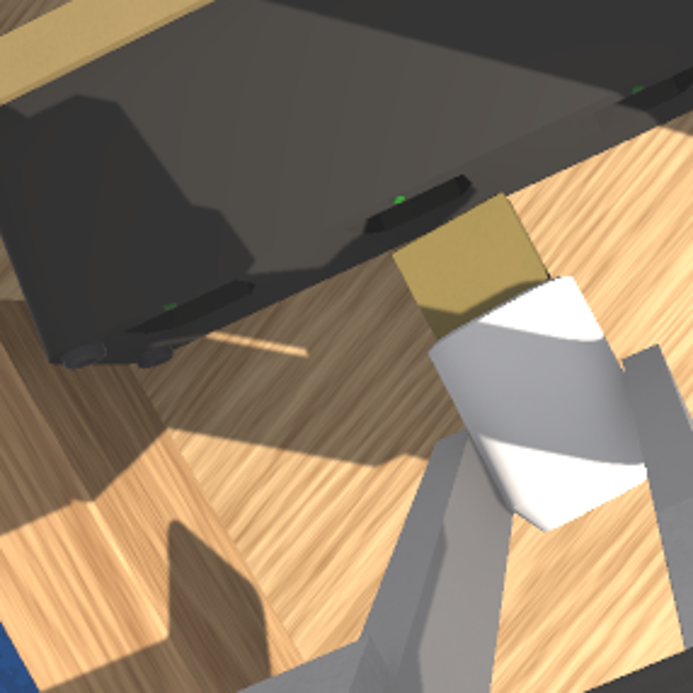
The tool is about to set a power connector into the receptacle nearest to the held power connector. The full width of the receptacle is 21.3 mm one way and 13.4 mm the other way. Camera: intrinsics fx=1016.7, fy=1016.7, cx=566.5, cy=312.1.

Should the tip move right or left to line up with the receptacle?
Left
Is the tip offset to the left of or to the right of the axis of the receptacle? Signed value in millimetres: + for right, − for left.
5.0
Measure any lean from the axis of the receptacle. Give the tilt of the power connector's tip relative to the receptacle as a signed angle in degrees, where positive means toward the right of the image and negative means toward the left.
-4°
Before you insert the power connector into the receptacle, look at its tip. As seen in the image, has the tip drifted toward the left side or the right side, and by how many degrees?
The left side, 4 degrees
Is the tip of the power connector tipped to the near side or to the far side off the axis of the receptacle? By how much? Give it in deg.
Far side, 1°
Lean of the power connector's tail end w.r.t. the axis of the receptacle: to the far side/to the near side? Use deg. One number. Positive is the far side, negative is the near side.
-1
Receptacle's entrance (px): (413, 207)
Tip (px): (454, 227)
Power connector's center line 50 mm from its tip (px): (594, 490)
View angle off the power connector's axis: 77°
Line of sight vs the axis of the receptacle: 76°
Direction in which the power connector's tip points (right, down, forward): [-0.47, -0.88, 0.10]
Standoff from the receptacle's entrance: 5.6 mm
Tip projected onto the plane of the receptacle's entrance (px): (441, 198)
